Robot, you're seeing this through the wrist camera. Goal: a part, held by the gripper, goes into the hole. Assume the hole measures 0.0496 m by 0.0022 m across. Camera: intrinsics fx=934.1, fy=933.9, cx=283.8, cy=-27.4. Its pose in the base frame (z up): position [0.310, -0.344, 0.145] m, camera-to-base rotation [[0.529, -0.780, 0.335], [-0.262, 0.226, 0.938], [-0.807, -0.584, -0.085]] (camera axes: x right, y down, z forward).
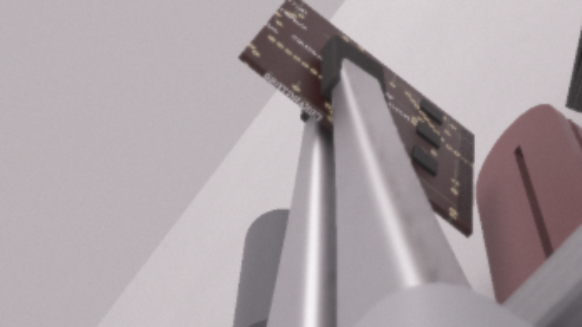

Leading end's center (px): (472, 181)
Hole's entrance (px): (533, 201)
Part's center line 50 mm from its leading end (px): (287, 37)
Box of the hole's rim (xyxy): [513, 144, 558, 273]
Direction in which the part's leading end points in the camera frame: [0.79, 0.61, -0.03]
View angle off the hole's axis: 65 deg
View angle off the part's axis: 75 deg
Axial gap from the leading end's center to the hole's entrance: 11.3 mm
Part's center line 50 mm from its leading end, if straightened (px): (283, 46)
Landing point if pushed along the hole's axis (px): (513, 210)

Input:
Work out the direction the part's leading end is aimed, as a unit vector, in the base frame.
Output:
[-0.07, -0.10, -0.99]

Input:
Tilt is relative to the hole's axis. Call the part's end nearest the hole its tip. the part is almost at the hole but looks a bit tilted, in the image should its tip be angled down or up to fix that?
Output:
its tip should be angled up.

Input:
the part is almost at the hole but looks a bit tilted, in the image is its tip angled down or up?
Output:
its tip is angled down.

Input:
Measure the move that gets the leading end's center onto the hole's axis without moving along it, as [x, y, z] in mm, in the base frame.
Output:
[2.3, -6.2, 0.0]

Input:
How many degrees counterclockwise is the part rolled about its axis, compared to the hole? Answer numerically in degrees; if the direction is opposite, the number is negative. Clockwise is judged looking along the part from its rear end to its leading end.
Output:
-1

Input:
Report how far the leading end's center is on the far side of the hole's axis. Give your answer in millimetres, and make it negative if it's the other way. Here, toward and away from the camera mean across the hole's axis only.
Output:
5.3

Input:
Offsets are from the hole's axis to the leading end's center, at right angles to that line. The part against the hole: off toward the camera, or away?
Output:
away

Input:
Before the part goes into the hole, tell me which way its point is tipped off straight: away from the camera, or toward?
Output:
Toward

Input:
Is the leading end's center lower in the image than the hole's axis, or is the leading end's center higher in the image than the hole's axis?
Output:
Lower

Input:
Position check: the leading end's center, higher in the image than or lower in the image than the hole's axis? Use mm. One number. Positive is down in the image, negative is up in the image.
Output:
4.0

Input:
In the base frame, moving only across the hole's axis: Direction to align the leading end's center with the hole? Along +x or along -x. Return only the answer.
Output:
+x
